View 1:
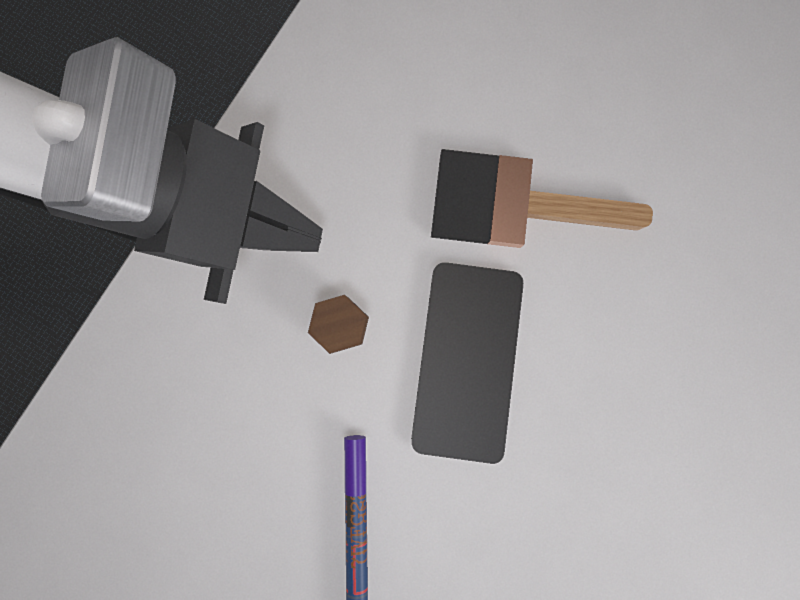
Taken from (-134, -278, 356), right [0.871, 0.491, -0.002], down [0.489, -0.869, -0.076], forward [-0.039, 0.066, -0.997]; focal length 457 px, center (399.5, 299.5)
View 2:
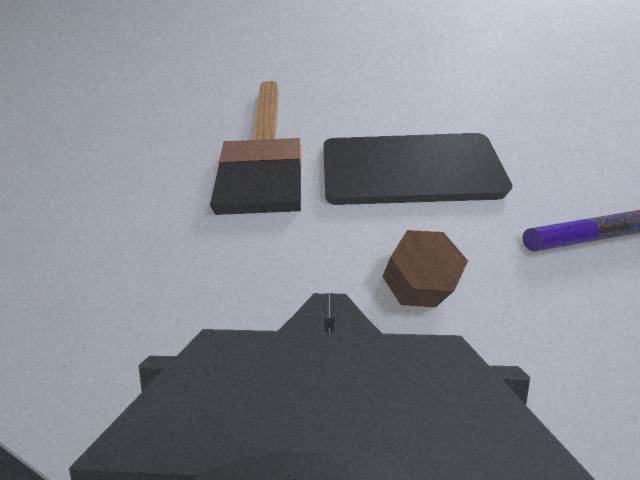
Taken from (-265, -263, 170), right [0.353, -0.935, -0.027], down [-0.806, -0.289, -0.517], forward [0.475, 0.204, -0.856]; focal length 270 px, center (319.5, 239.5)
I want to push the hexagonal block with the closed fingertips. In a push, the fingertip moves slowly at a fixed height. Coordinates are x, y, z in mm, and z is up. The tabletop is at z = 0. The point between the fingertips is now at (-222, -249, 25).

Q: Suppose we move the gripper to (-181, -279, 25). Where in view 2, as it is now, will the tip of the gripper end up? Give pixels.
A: (401, 260)

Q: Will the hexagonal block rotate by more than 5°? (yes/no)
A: yes

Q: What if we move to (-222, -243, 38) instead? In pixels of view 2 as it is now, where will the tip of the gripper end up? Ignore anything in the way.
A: (319, 295)

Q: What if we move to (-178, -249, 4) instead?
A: (351, 256)

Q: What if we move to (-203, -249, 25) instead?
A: (341, 276)

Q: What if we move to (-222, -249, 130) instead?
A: (334, 157)

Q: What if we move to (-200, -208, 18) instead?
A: (281, 256)

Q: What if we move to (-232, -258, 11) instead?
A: (340, 335)

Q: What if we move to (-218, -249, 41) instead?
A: (332, 289)
